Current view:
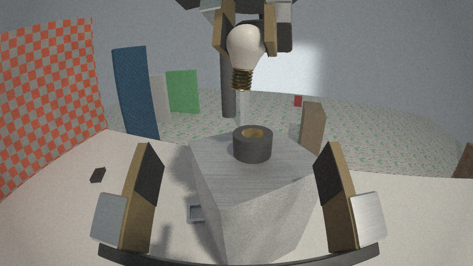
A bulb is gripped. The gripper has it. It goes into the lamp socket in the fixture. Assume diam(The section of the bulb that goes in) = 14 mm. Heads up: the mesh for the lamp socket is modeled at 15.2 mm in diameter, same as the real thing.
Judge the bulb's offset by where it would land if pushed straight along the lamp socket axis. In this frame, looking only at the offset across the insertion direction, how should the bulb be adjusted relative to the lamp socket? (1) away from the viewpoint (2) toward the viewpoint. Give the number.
2
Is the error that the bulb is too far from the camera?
Yes
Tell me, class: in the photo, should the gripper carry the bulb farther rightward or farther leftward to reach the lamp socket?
It should carry it farther rightward.
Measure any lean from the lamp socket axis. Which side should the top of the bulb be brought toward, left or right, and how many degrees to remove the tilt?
Left, 8.2°
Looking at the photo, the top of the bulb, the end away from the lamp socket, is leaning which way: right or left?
right
